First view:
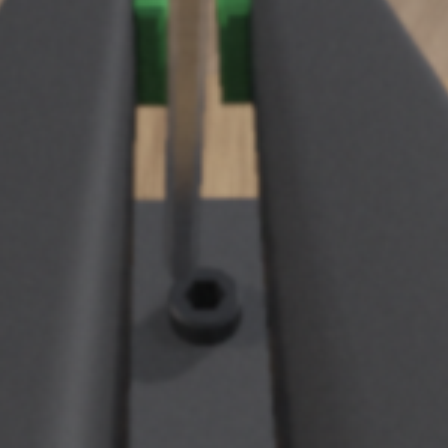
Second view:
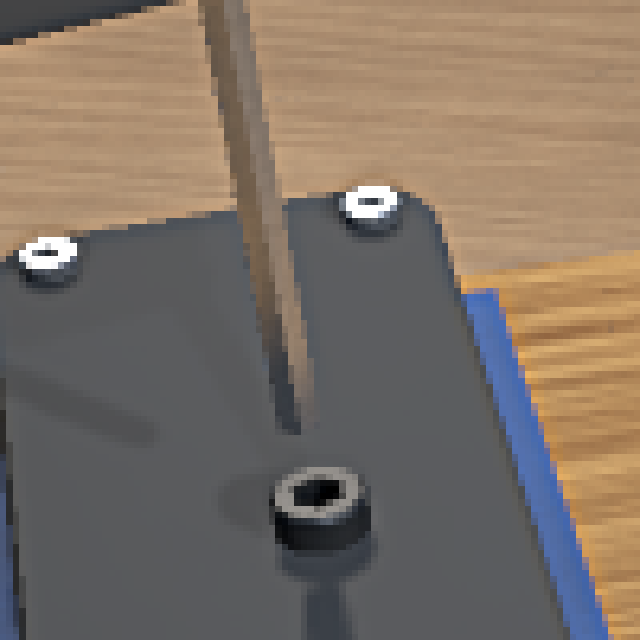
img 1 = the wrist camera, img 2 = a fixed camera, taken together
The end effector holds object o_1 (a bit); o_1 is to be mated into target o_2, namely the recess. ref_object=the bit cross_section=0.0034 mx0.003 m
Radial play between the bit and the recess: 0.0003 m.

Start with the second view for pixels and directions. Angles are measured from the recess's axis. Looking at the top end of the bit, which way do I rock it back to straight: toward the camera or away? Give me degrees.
Away from the camera, 3°
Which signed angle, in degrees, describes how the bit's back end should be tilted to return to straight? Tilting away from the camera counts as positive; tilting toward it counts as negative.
+3°
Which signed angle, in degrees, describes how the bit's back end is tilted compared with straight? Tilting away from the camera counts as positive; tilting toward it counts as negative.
-3°
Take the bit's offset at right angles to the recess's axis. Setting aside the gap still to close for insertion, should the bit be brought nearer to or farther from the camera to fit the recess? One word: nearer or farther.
nearer
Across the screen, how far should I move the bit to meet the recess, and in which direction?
1 mm to the right
